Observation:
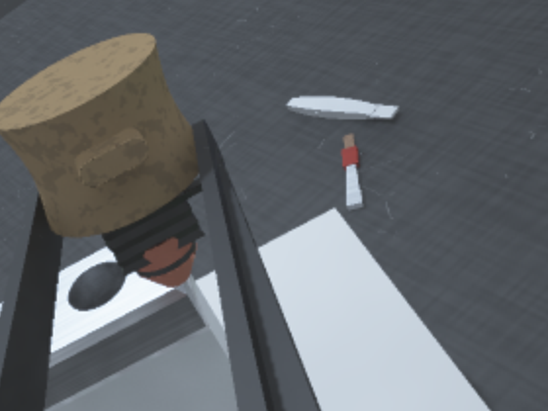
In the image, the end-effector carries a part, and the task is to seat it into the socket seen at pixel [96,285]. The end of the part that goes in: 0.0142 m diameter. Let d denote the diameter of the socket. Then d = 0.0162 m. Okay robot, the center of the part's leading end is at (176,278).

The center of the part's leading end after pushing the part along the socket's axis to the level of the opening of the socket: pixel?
(196,309)

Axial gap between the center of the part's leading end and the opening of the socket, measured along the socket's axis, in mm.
10.1 mm

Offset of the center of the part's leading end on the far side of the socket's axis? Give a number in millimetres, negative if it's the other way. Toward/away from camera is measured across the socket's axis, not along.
-27.5

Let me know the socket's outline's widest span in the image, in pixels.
66 px

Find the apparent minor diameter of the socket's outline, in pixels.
39 px

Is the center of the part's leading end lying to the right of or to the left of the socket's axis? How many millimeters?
right, 16.2 mm

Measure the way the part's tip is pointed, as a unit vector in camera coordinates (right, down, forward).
[0.44, 0.83, 0.34]

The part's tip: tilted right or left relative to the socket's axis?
left

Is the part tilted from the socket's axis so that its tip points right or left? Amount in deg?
left, 4°

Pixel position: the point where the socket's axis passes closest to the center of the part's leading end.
(77,257)

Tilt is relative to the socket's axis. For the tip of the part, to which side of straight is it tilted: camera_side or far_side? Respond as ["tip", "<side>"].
["tip", "camera_side"]

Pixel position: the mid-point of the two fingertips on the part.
(125,171)
